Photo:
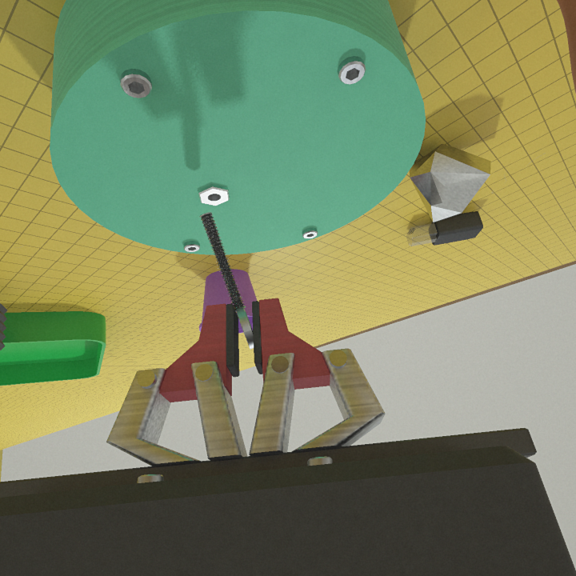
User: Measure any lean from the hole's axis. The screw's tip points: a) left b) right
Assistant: a

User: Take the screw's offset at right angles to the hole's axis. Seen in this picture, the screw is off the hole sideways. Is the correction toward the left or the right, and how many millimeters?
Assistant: Toward the right, 3 mm

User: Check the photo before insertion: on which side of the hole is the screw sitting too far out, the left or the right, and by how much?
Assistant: The left, 3 mm

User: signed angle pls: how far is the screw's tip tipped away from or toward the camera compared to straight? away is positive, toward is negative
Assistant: -21.4°

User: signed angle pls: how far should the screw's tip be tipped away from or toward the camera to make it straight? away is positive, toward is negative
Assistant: +21.4°

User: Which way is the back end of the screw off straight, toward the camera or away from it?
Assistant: Away from the camera, by 21.4°.

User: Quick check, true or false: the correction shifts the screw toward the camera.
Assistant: False

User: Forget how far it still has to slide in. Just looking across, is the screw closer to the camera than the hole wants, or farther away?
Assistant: closer
